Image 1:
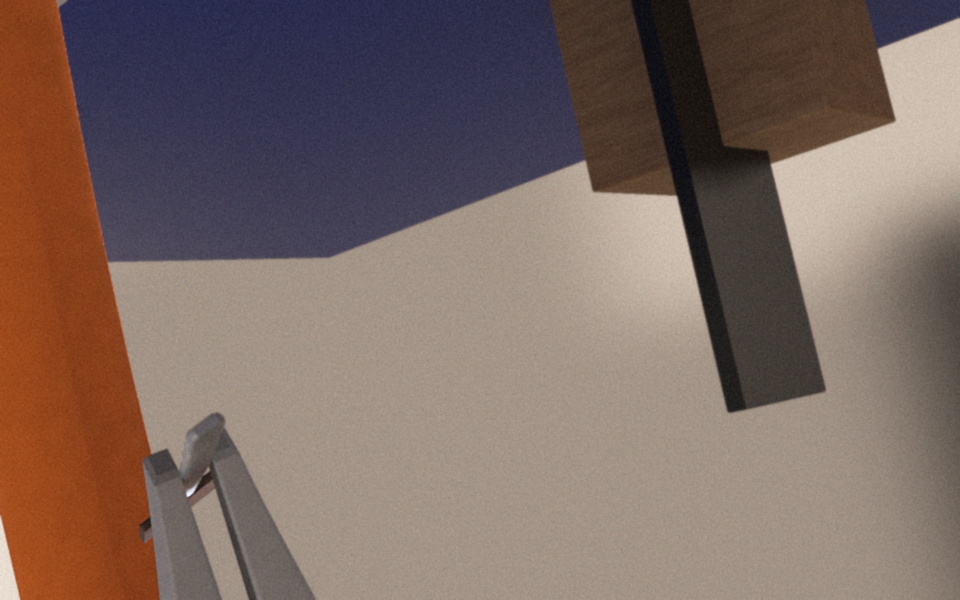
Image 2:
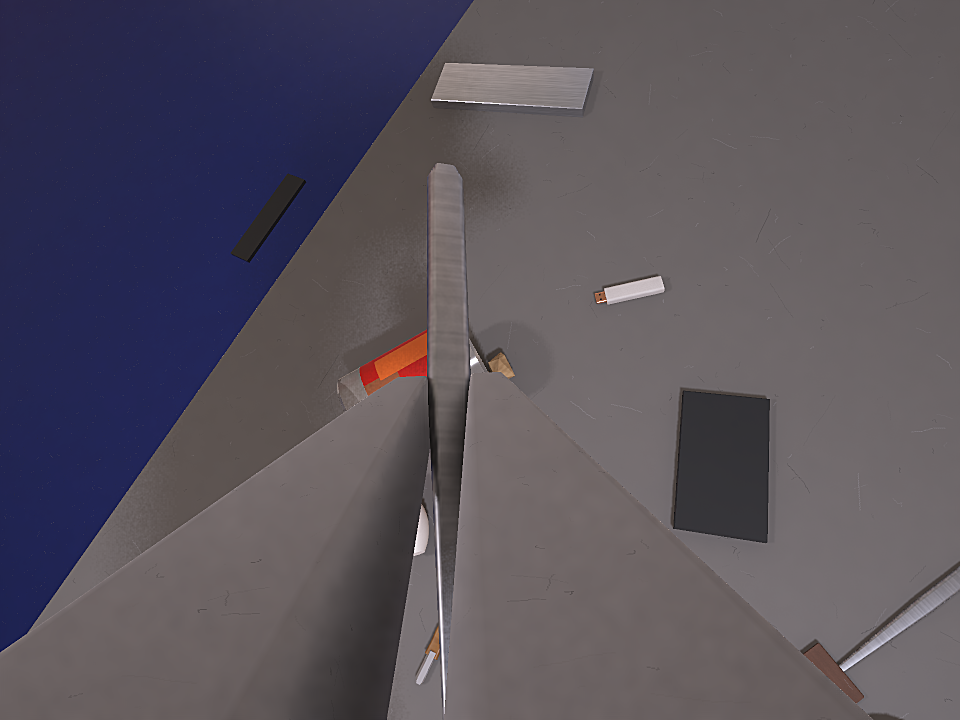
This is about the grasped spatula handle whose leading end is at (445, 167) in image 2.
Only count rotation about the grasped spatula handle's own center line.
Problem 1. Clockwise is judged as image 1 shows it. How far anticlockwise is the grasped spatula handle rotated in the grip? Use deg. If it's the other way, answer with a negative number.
+16

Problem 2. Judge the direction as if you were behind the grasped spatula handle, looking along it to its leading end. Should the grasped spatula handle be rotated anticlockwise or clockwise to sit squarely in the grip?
Anticlockwise
